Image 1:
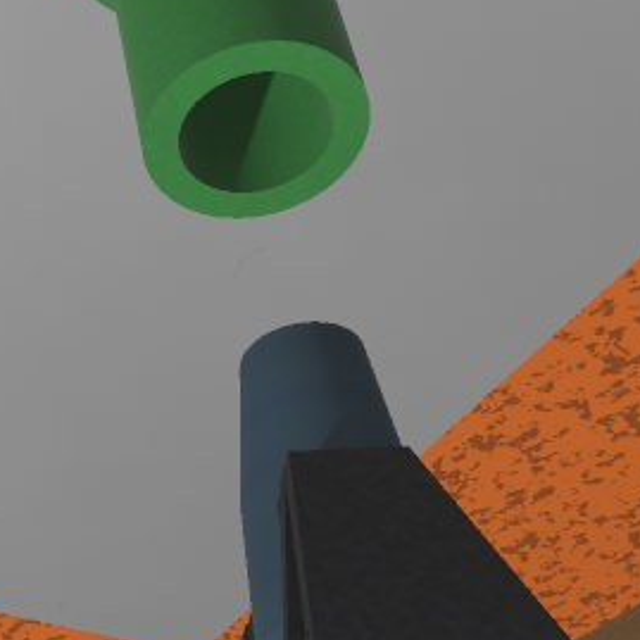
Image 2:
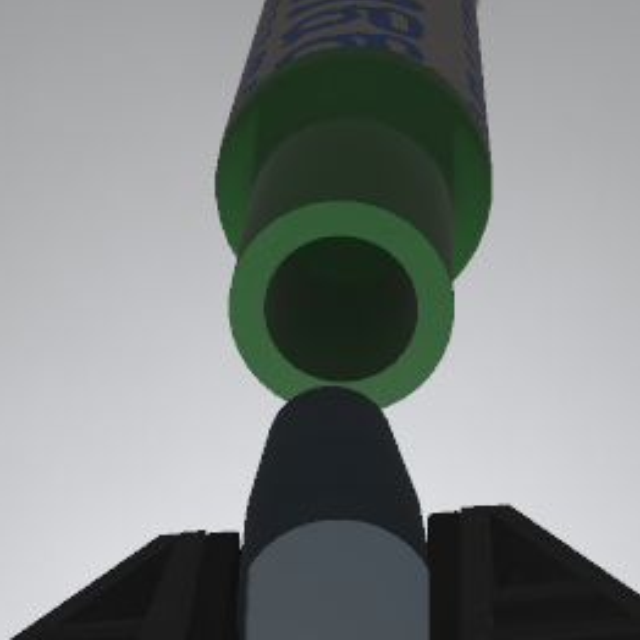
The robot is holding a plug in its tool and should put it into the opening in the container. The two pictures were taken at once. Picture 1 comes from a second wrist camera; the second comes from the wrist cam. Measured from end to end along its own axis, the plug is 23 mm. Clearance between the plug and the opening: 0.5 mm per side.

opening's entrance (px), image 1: [256, 134]
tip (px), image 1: [302, 361]
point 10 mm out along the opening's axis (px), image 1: [278, 223]
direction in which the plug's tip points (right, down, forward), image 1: [-0.06, -0.82, 0.58]
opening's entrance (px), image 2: [341, 309]
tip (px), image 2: [330, 444]
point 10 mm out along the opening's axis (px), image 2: [336, 357]
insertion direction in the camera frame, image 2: [0.04, -0.18, 0.98]
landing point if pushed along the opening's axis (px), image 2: [342, 319]
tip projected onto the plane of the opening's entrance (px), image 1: [245, 135]
